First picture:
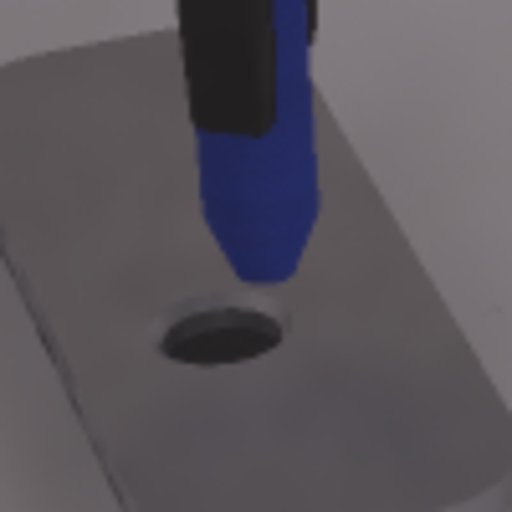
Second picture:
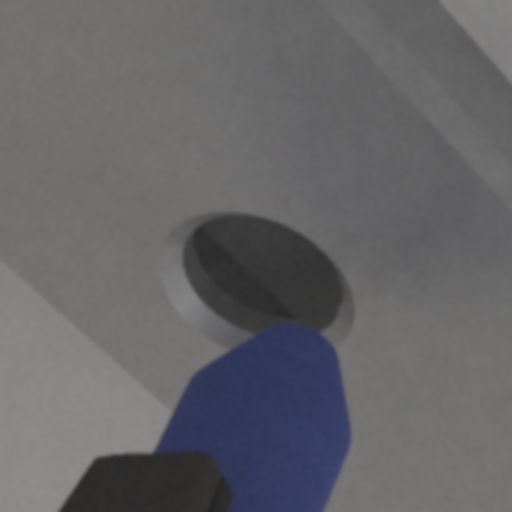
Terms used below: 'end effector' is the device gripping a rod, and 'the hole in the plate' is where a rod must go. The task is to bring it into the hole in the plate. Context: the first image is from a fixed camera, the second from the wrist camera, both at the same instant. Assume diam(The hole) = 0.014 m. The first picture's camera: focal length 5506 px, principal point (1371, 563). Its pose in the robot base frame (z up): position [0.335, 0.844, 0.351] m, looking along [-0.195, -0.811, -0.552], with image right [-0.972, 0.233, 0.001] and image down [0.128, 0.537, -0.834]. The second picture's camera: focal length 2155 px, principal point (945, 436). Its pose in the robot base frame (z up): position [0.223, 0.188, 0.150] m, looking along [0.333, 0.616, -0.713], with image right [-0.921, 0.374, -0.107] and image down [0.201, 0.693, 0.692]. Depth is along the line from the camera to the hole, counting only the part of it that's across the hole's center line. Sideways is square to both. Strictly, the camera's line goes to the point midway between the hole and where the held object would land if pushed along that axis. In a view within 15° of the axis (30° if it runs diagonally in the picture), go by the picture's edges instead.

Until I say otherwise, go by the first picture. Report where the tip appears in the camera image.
(265, 270)
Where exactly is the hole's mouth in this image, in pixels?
(220, 327)
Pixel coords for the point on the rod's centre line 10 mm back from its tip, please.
(260, 195)
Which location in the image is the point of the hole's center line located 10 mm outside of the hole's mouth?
(210, 254)
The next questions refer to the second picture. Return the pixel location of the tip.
(297, 355)
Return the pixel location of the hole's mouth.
(257, 289)
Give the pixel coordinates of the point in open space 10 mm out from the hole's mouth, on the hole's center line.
(216, 367)
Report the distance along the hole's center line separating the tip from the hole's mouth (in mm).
8.2
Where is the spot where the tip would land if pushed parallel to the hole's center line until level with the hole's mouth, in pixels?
(328, 291)
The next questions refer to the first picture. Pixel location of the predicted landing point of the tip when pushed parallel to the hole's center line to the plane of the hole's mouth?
(273, 330)
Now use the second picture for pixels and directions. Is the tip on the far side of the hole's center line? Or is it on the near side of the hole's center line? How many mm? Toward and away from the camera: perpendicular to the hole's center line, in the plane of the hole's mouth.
3.5 mm to the near side
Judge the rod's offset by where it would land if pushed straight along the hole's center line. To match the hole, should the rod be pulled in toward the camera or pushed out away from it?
Pushed out
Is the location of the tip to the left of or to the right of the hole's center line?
Right
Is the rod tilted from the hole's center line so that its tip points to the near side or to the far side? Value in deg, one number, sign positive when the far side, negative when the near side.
3
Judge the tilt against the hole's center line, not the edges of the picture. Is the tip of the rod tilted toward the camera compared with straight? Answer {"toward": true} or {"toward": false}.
{"toward": false}
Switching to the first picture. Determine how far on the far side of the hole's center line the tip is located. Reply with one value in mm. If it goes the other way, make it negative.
-2.1
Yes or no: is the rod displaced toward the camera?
Yes
